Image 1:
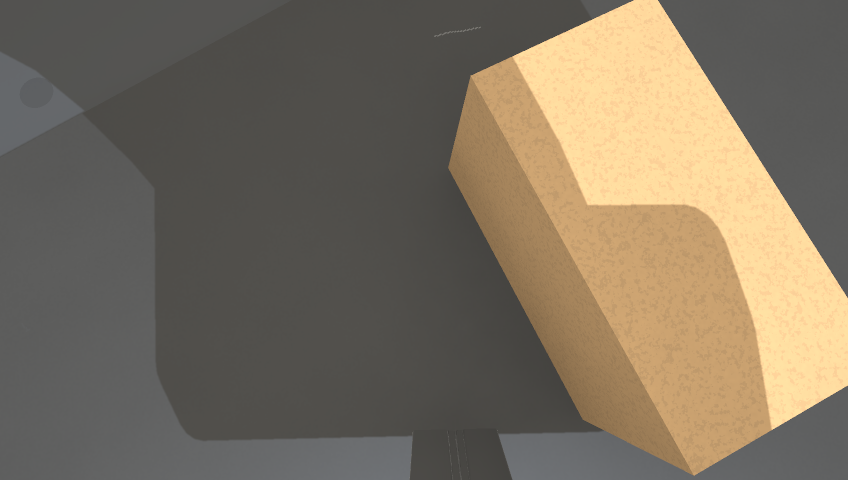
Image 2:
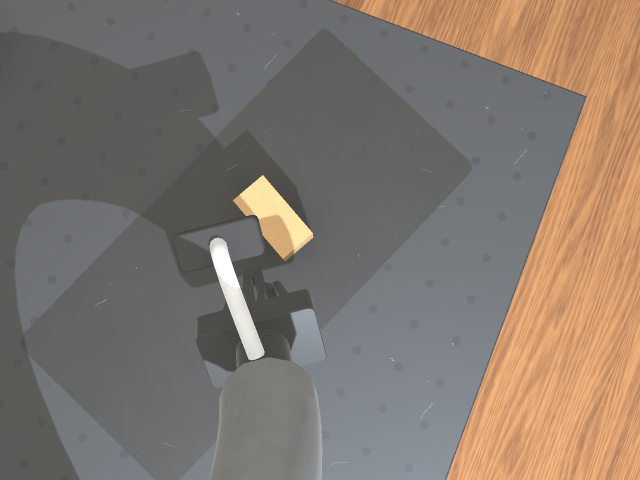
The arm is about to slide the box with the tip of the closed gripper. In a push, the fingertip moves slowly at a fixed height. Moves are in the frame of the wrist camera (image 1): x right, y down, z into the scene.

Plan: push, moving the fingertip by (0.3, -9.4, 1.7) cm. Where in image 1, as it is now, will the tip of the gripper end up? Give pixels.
(462, 55)

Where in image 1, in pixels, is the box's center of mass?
(611, 240)

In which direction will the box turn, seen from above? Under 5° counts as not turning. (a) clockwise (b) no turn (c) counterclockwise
a
